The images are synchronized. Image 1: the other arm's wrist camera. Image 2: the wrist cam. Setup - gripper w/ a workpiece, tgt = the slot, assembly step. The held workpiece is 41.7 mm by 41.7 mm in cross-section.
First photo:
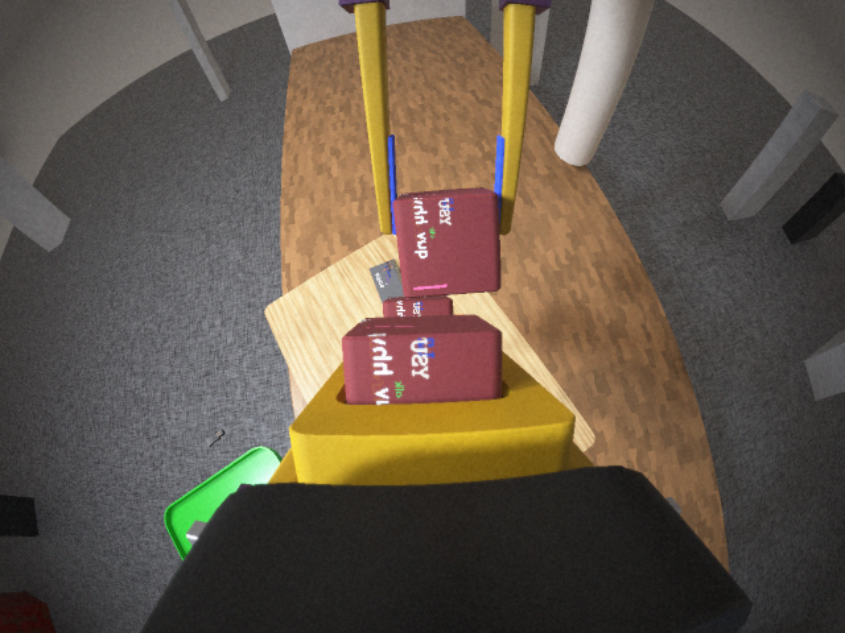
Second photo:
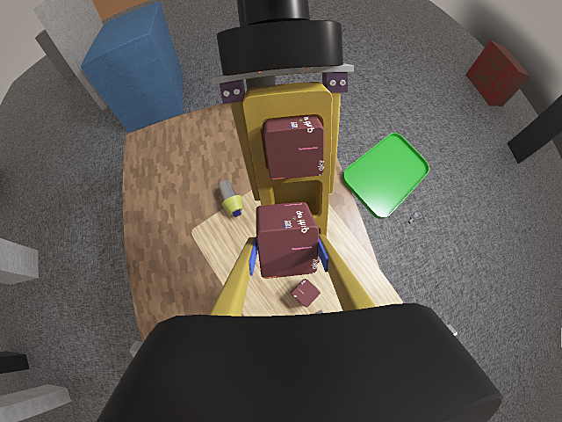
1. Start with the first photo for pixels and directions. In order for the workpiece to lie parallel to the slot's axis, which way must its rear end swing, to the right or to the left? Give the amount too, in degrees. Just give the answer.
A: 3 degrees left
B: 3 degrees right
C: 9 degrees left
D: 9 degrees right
B
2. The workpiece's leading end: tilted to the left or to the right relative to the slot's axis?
right
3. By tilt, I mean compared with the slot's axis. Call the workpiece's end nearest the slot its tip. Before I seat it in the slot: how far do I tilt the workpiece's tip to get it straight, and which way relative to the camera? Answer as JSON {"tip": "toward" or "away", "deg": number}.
{"tip": "toward", "deg": 17}
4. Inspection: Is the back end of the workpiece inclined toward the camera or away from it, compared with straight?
The back end is inclined 17° toward the camera.
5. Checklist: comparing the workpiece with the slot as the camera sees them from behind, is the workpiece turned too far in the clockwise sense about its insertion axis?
Yes
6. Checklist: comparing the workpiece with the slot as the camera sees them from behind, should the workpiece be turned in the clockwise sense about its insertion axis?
No
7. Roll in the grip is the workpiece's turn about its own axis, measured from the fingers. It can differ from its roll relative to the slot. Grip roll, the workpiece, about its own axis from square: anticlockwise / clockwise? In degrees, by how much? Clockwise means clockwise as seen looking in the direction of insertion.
anticlockwise, 1 degree
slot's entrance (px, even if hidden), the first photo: [419, 341]
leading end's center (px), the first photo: [450, 279]
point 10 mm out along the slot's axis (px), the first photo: [419, 320]
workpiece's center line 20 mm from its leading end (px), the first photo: [447, 238]
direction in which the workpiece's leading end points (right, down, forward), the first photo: [0.10, 0.91, 0.40]
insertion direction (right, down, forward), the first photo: [0.03, 0.99, 0.12]
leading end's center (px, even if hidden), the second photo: [282, 226]
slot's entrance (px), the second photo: [297, 202]
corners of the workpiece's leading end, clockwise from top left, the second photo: [256, 206], [306, 202], [305, 243], [260, 247]
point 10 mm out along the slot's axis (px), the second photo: [298, 209]
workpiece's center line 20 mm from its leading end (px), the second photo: [285, 238]
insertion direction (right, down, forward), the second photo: [-0.06, -0.68, 0.73]
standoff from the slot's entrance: 29 mm
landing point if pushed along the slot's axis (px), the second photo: [280, 203]
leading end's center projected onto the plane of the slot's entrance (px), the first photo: [452, 340]
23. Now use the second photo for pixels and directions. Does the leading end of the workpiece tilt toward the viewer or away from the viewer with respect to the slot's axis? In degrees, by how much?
away, 17 degrees
